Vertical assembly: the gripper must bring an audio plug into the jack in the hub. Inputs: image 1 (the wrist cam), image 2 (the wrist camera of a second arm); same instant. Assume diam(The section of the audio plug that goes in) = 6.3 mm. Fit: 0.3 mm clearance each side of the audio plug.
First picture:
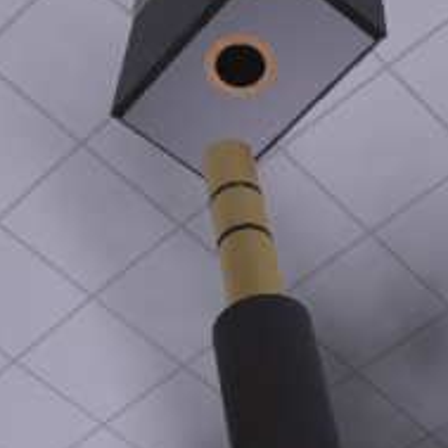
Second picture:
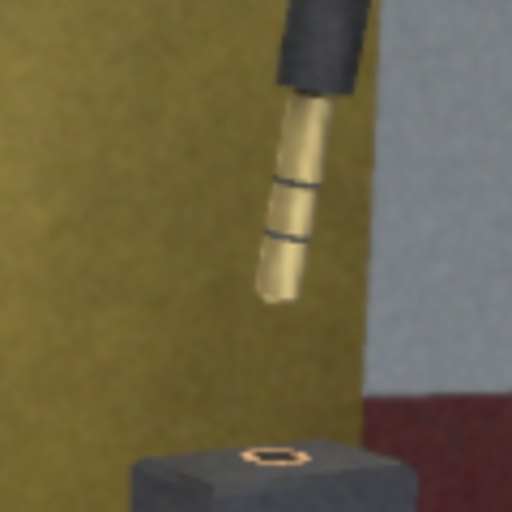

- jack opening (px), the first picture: (240, 65)
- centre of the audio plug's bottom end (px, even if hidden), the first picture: (226, 154)
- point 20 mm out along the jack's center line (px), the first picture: (234, 141)
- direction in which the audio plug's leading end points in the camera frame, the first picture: [-0.17, -0.76, 0.62]
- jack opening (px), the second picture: (275, 456)
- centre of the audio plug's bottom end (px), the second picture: (275, 299)
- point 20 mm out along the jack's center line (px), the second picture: (281, 318)
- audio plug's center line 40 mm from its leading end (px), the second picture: (326, 17)
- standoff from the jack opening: 22.7 mm
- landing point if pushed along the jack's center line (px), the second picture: (269, 456)
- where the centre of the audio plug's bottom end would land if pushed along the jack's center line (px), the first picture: (234, 67)

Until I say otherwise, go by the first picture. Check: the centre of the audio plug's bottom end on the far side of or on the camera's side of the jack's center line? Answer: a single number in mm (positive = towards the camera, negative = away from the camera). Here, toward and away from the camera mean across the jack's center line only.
-0.4

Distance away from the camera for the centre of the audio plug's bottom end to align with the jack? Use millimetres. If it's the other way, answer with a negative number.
-0.4

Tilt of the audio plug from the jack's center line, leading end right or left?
left

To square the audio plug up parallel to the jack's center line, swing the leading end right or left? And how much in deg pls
right, 10°

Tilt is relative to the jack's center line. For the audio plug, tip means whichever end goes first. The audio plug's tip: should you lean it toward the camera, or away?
away

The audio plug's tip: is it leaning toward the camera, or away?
toward

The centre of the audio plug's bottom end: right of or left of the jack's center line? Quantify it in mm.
left, 0.8 mm

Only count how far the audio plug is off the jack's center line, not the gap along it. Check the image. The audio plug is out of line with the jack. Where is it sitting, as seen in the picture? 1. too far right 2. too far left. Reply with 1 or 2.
2
